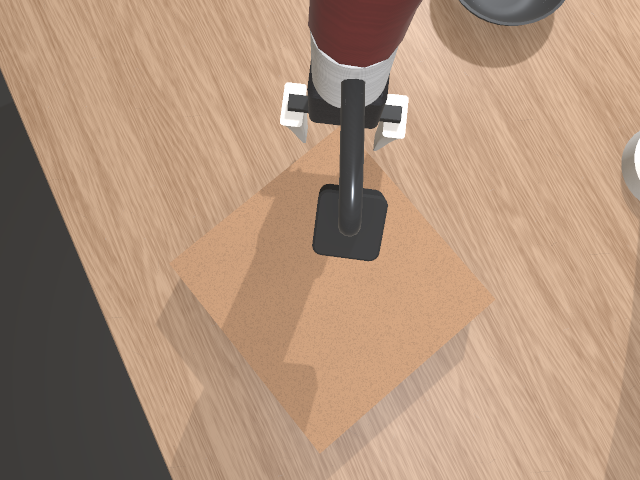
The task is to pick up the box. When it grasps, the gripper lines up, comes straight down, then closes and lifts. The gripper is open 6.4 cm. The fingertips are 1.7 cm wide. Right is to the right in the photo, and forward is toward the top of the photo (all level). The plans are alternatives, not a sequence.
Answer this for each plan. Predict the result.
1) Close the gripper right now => It slips out as the fingers close.
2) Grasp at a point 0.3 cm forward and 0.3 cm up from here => It slips out as the fingers close.
